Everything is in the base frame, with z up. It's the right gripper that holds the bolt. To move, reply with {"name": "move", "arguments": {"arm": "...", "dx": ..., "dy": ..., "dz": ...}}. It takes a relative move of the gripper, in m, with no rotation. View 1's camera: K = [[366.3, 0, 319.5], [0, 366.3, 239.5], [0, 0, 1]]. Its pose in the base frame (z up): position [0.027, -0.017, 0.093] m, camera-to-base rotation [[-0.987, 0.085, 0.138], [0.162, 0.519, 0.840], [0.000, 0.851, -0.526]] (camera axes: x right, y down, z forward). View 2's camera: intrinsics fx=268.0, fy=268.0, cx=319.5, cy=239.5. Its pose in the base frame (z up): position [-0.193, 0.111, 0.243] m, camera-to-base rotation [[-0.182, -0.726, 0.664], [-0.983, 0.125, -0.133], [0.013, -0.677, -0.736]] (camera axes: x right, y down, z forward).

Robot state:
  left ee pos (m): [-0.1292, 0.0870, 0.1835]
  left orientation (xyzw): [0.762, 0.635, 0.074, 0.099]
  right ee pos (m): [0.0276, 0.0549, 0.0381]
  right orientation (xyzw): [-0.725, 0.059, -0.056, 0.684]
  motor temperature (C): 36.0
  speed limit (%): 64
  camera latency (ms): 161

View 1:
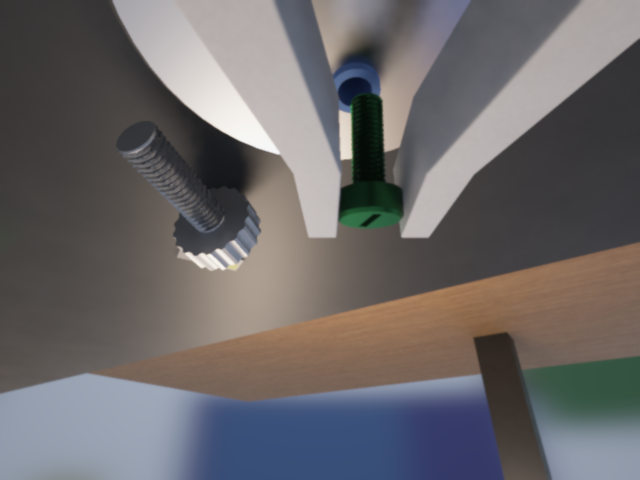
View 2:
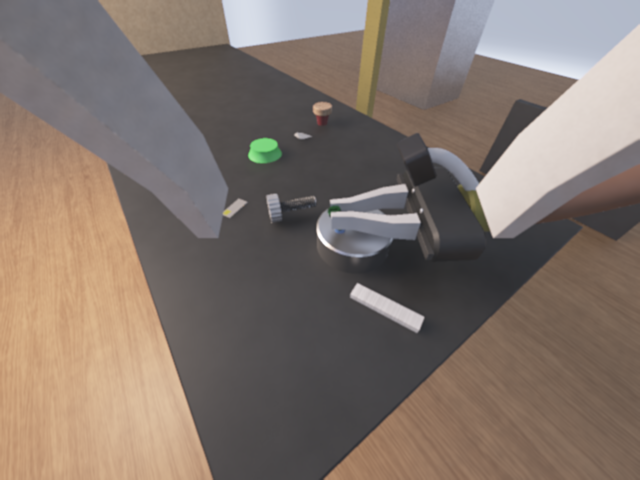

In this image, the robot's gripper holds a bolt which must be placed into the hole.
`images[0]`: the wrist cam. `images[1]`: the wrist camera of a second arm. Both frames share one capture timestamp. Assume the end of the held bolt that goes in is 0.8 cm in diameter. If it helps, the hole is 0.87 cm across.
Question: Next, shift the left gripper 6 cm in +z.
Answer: {"name": "move", "arguments": {"arm": "left", "dx": 0.0000, "dy": 0.0000, "dz": 0.0600}}

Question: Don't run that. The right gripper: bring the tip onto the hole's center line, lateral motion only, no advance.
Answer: {"name": "move", "arguments": {"arm": "right", "dx": 0.0026, "dy": -0.0005, "dz": 0.0000}}
